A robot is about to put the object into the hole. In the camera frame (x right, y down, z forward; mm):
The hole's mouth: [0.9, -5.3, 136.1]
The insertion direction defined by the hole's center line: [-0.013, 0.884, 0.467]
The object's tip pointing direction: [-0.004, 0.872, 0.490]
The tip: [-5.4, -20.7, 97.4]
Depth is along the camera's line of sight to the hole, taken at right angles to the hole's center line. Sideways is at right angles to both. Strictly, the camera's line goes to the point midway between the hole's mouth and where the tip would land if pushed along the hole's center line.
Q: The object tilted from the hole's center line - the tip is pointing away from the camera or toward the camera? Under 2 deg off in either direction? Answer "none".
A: none
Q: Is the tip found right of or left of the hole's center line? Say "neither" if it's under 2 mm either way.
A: Left
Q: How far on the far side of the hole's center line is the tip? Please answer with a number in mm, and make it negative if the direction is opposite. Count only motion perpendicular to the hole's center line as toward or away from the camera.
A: -26.9
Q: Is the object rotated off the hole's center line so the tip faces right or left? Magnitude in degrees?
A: 0.5 deg right
